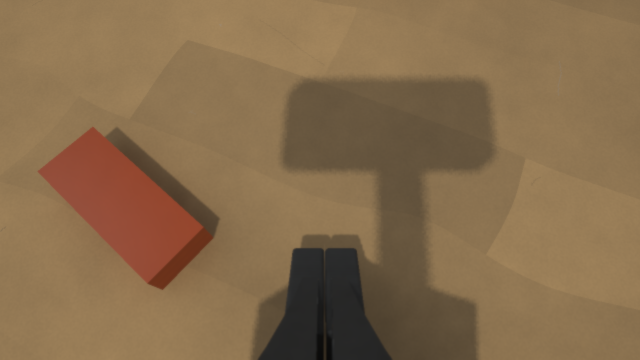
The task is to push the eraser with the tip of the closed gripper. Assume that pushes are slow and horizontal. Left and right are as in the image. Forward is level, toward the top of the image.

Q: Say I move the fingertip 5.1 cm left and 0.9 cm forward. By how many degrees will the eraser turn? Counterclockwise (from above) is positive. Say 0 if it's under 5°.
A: -13

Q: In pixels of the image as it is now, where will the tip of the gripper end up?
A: [155, 240]

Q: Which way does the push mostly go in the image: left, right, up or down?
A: left

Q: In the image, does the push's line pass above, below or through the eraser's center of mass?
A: Below it
